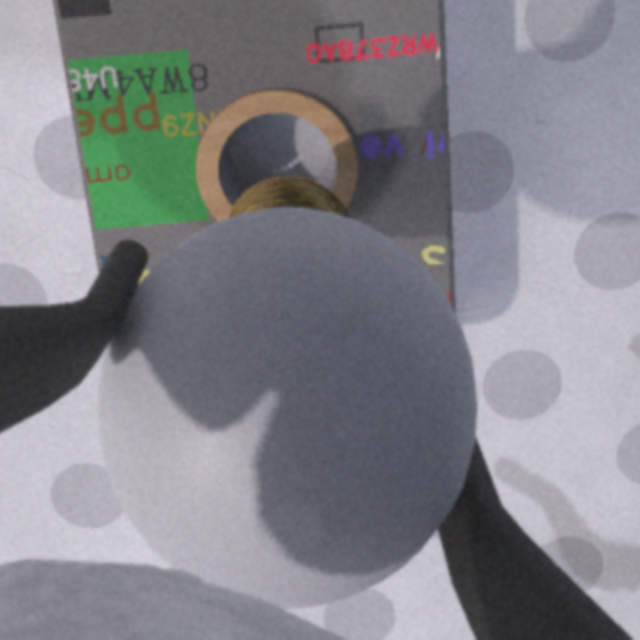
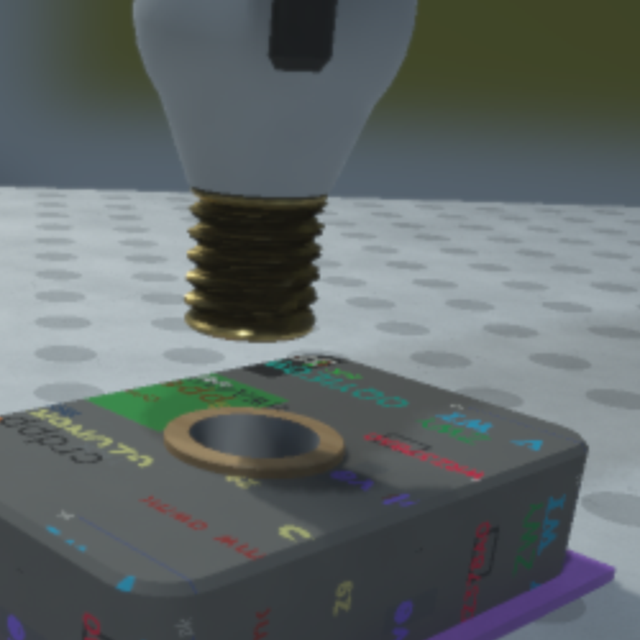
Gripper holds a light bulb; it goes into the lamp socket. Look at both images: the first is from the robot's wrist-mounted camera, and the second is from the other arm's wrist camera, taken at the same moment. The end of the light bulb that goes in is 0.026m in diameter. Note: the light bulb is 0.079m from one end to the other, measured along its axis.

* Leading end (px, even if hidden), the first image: (288, 234)
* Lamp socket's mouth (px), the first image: (277, 170)
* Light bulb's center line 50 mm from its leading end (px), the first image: (288, 369)
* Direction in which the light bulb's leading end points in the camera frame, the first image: [-0.02, -0.27, 0.96]
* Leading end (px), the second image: (248, 326)
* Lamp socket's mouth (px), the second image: (254, 434)
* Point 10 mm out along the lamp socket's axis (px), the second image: (258, 388)
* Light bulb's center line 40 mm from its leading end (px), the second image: (265, 104)
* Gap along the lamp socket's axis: 24.0 mm
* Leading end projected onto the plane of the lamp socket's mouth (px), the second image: (239, 443)
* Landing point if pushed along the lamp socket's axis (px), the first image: (289, 196)
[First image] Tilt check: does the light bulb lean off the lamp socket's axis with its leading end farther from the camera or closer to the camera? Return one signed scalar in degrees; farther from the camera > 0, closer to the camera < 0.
0
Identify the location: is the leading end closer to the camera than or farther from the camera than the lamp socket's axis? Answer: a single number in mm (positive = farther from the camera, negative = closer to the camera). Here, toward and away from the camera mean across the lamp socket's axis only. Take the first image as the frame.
6.0
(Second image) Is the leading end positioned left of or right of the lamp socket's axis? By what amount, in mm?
Left, 2.9 mm
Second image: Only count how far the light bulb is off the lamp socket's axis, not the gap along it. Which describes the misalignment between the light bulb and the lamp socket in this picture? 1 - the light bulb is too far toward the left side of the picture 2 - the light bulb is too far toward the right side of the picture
1
